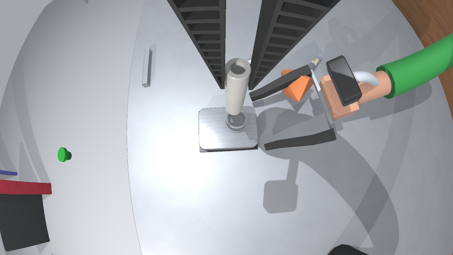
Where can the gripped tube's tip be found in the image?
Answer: (233, 107)
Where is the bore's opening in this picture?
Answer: (236, 117)
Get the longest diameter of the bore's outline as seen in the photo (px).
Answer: 17 px
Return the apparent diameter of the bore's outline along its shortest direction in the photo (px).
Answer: 16 px
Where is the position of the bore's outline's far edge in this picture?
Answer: (237, 109)
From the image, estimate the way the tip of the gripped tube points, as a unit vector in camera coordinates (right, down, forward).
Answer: [0.00, 0.24, 0.97]
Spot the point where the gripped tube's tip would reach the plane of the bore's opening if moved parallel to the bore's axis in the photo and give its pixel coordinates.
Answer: (233, 112)
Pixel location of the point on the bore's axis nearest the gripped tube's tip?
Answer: (237, 112)
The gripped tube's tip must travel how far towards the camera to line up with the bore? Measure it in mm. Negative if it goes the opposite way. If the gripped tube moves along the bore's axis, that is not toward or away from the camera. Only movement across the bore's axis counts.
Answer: 7
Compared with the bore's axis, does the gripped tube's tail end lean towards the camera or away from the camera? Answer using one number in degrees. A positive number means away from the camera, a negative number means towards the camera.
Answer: 0
